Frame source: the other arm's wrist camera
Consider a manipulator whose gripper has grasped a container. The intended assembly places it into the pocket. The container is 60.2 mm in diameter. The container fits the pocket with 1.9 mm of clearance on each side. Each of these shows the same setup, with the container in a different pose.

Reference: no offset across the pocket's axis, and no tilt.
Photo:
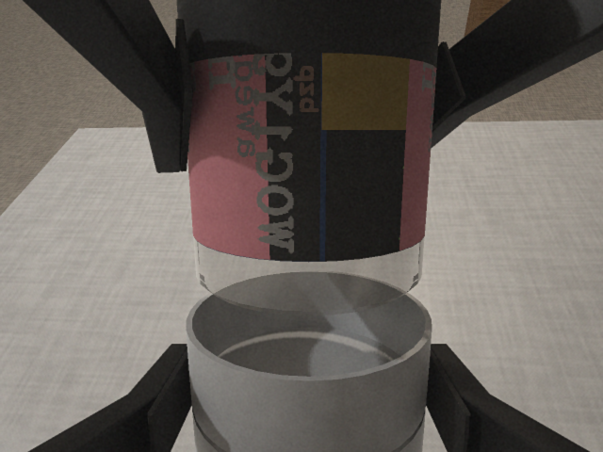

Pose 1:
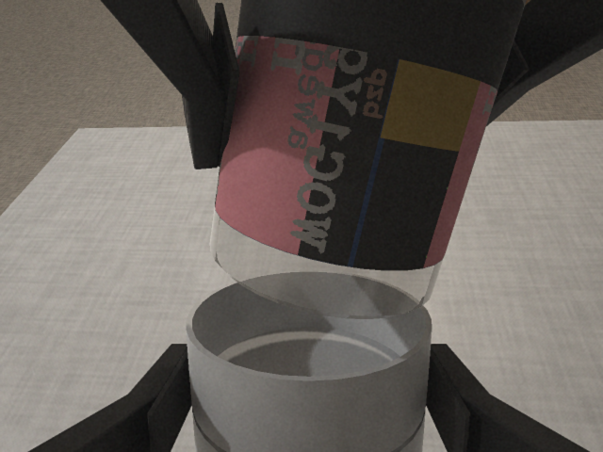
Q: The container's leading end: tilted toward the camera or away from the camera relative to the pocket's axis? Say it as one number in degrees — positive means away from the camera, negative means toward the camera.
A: +3.9
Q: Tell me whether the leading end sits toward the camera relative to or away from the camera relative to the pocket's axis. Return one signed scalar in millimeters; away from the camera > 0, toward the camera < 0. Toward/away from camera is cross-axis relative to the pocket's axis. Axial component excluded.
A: 0
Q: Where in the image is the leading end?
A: (320, 263)
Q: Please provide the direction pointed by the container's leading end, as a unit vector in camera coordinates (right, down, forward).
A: [-0.19, 0.93, 0.30]

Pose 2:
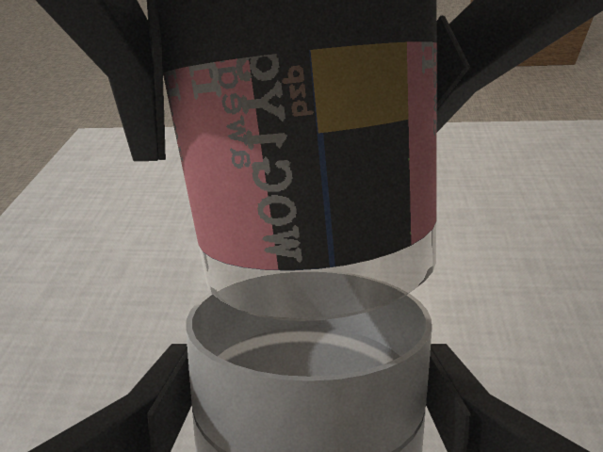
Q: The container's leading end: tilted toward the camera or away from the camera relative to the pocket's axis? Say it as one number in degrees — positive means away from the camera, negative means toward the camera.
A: +5.7
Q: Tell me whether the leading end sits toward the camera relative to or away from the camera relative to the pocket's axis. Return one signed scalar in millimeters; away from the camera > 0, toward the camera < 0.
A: -2
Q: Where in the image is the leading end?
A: (320, 263)
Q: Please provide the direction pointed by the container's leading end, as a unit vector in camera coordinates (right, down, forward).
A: [0.10, 0.94, 0.33]

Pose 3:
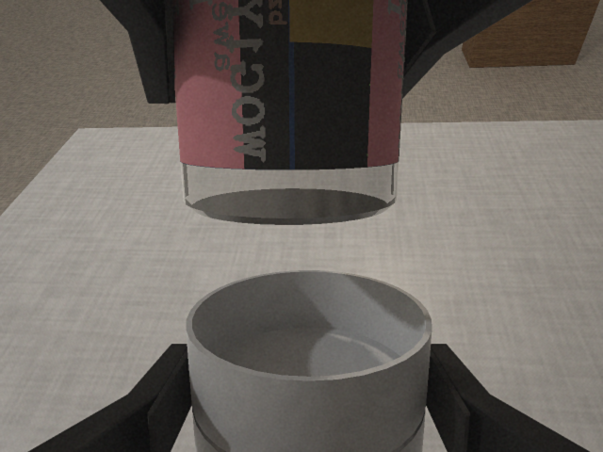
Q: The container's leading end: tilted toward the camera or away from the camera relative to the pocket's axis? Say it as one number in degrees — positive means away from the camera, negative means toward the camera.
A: +0.1
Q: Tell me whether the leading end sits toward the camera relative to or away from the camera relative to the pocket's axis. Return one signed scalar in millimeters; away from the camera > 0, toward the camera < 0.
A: +11
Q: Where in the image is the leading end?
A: (291, 202)
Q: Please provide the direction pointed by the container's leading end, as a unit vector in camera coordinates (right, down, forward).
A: [0.00, 0.97, 0.24]

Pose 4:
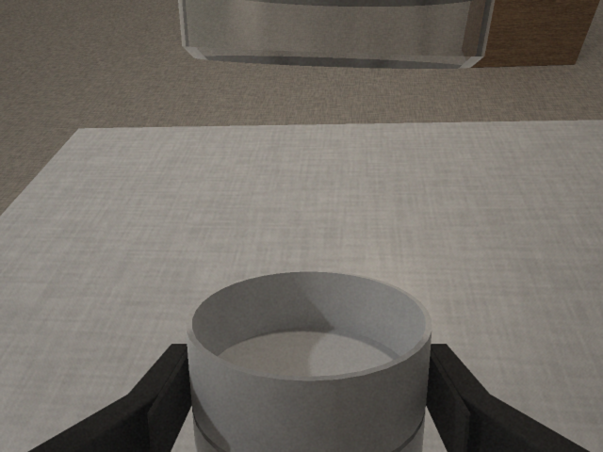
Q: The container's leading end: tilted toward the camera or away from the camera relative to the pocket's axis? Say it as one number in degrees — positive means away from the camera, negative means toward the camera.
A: +10.0
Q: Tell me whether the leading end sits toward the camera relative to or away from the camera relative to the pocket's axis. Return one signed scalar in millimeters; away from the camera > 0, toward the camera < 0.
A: -14
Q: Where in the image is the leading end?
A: (330, 60)
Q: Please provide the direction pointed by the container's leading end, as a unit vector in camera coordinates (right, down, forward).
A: [-0.03, 0.91, 0.41]

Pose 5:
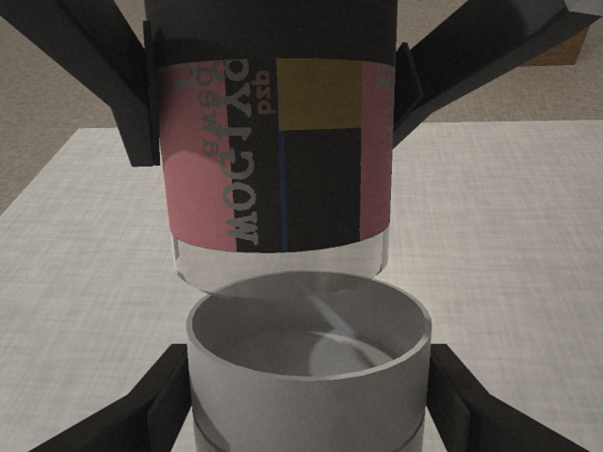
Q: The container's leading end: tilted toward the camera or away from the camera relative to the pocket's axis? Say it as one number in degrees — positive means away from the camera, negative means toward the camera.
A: +1.6
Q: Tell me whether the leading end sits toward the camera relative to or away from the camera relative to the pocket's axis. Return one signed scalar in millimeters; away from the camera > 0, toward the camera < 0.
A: +7
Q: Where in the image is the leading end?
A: (283, 260)
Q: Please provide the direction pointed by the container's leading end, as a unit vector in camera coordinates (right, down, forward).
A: [0.02, 0.96, 0.27]

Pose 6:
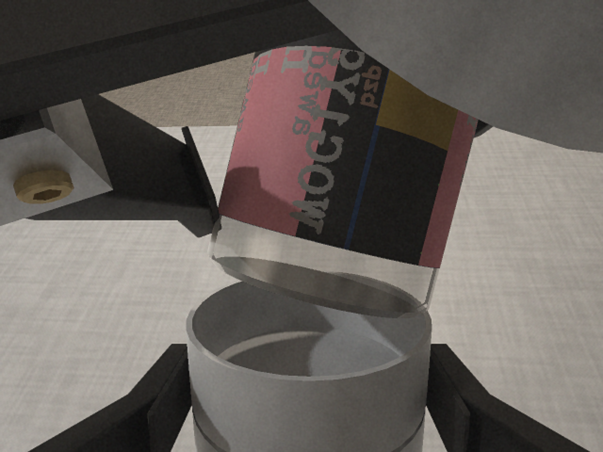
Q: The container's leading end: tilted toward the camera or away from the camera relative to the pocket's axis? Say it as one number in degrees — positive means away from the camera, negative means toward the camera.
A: -12.2
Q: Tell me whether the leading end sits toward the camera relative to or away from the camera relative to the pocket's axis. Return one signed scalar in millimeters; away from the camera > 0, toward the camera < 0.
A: -2
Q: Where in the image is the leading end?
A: (315, 283)
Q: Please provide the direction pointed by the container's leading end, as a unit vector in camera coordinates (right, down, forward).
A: [-0.24, 0.97, 0.03]

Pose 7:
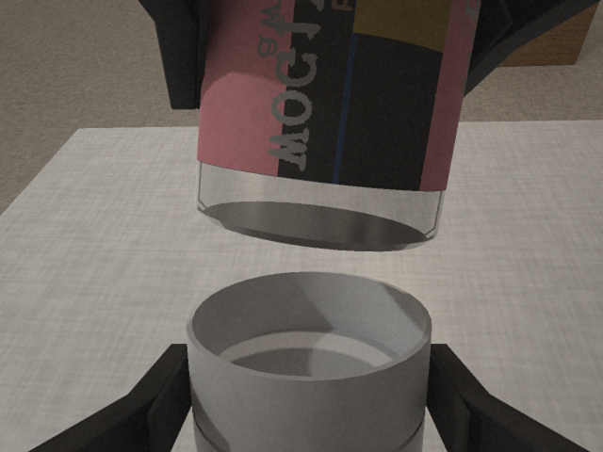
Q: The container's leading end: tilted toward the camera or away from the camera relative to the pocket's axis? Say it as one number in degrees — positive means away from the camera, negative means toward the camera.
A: -2.2
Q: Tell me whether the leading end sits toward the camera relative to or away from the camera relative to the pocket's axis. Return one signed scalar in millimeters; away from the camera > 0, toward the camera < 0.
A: -5
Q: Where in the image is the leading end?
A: (315, 220)
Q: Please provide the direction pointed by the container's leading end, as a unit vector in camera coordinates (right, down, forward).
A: [-0.12, 0.97, 0.20]
